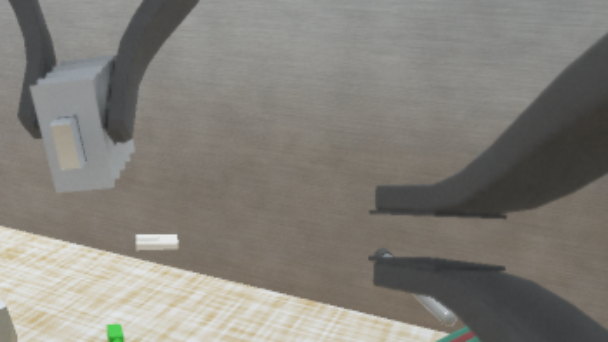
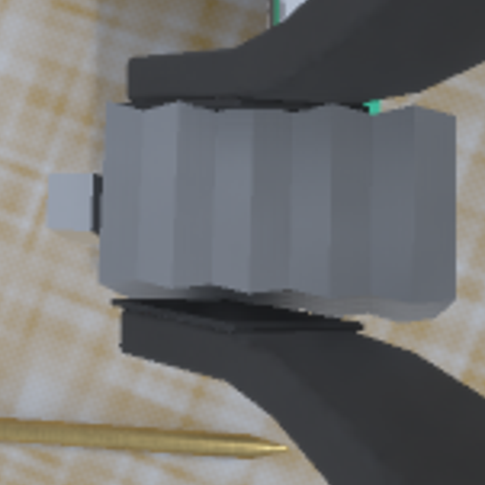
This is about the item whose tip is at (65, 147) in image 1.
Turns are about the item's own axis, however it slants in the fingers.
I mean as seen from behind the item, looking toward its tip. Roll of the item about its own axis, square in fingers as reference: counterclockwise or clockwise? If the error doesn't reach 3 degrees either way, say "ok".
clockwise
